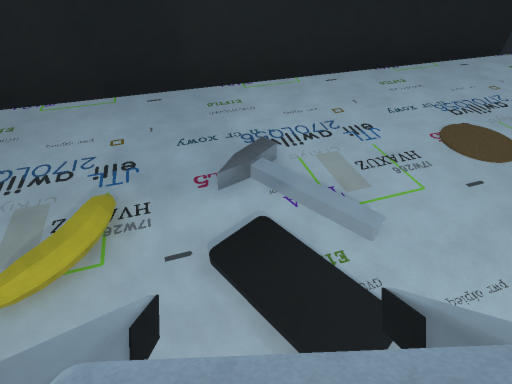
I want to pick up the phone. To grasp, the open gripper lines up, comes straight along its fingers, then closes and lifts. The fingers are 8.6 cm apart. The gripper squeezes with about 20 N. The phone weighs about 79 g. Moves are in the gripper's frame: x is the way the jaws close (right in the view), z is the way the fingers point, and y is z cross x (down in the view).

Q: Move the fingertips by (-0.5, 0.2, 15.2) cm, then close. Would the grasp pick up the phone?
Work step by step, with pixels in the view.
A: Open fingertips: (202, 244) and (297, 241)
Their height above the table: 1.2 cm
Way in: a finger hits the phone at (299, 251).
Answer: No
